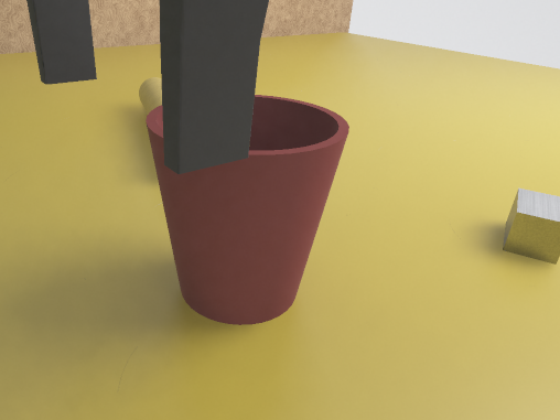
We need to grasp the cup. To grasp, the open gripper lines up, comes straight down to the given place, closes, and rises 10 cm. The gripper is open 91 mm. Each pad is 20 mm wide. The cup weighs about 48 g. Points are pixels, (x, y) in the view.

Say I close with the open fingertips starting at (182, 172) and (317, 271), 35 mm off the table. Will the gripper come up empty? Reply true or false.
false
